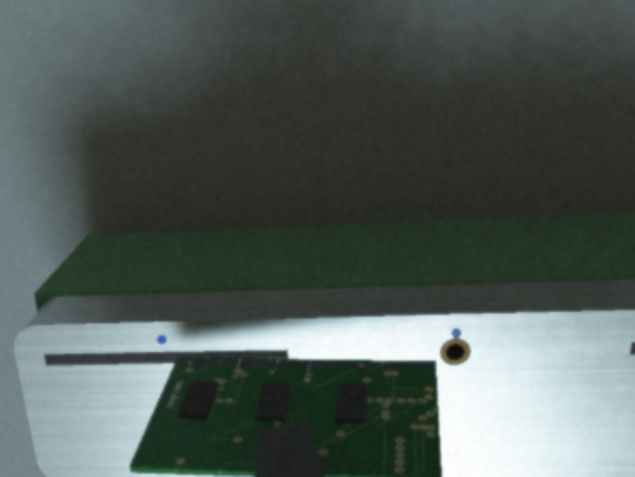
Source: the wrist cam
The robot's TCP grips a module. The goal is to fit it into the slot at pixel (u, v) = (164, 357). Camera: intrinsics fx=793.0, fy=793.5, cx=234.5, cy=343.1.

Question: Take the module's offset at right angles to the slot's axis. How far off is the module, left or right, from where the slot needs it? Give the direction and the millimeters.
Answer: 27.5 mm right

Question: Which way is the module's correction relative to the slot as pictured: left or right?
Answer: Left

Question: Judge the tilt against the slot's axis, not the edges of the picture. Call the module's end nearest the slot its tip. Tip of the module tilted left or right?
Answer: Right

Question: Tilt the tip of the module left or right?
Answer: Left

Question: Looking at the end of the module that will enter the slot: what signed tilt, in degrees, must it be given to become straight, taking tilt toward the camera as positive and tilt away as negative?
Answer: -8°

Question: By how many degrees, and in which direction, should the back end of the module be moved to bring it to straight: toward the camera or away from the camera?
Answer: 8°, toward the camera

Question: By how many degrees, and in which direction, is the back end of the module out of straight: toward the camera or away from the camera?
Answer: 8°, away from the camera

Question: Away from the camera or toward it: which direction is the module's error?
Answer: Toward the camera.
